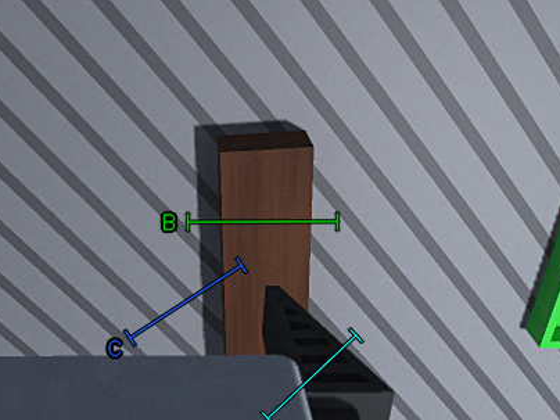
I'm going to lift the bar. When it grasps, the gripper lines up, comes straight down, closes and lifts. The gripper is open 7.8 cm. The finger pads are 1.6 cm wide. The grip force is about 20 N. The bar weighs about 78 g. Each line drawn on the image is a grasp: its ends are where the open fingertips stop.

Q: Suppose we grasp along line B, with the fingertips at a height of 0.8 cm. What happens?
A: It's held firmly, and lifts cleanly.
